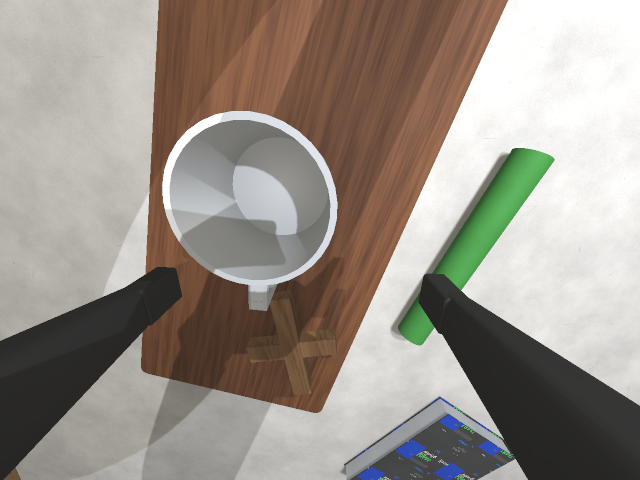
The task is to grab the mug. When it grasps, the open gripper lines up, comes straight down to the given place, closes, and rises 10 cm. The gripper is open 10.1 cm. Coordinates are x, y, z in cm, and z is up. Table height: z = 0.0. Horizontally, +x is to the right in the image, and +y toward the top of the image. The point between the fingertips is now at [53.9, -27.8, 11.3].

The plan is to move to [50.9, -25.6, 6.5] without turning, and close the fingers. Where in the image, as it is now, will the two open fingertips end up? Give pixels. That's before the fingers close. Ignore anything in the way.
[171, 208] and [341, 212]

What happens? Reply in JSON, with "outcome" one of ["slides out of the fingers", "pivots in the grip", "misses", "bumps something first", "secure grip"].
{"outcome": "secure grip"}

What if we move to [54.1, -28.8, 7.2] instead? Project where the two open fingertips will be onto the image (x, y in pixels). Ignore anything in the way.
[226, 263] and [392, 267]

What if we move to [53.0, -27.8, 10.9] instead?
[163, 277] and [393, 283]
